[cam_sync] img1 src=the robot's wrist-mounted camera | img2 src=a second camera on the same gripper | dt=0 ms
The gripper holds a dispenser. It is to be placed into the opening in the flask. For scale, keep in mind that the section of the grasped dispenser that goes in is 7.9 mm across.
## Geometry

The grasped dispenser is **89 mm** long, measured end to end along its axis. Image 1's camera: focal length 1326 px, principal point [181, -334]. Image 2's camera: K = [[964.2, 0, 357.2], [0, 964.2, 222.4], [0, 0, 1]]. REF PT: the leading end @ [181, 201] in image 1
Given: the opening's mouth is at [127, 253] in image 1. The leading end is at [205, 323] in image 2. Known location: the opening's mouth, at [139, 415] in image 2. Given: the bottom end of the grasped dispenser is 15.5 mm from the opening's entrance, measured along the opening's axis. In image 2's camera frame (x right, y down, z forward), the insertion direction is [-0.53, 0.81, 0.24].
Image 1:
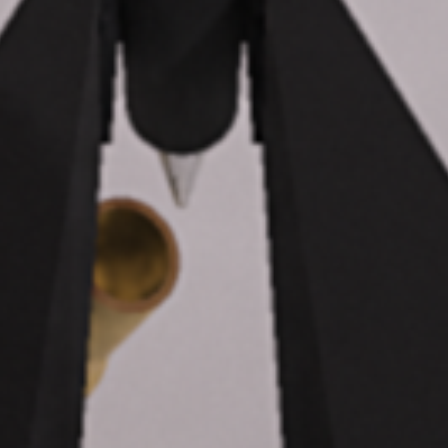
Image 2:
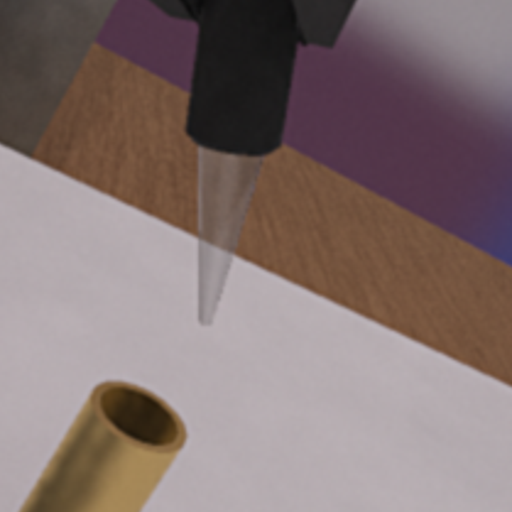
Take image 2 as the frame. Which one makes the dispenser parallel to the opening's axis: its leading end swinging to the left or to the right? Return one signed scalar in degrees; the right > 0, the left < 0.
-22
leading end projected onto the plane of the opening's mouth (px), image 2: [145, 418]
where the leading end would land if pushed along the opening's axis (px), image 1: [133, 253]
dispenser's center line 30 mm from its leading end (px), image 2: [241, 85]
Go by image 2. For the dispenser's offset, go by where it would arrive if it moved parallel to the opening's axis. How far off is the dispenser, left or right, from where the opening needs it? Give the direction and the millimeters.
1 mm right
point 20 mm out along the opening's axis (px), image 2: [217, 291]
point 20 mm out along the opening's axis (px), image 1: [190, 184]
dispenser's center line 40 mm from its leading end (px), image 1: [181, 15]
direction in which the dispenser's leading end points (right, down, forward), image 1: [0.00, 0.71, 0.71]
